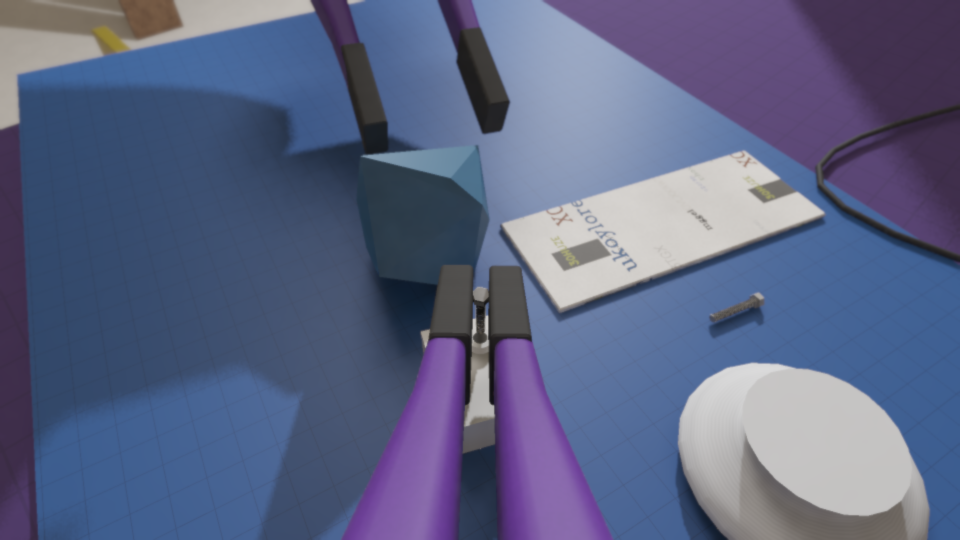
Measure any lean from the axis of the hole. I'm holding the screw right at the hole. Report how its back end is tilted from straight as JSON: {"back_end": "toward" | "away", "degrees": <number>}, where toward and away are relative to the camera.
{"back_end": "toward", "degrees": 10}
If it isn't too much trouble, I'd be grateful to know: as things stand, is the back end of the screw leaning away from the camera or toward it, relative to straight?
Toward
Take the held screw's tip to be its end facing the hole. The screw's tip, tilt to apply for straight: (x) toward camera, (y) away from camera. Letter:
x
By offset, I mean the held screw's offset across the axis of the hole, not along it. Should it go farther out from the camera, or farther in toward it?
Farther in toward the camera, 3 mm.
